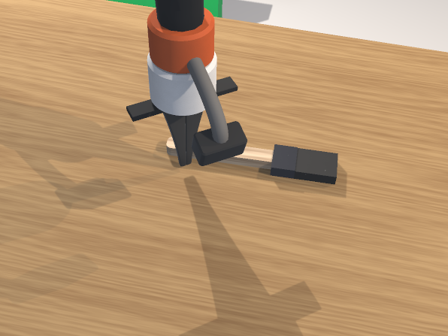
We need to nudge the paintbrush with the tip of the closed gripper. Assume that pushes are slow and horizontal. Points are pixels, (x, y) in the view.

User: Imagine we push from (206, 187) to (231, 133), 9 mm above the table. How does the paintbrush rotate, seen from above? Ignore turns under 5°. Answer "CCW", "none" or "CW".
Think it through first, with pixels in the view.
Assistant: In the view, it goes mostly up.
The center of mass is at (264, 158).
The push's line passes left of the center of mass.
Pushing up, left of the center of mass, turns it clockwise.
Answer: CW
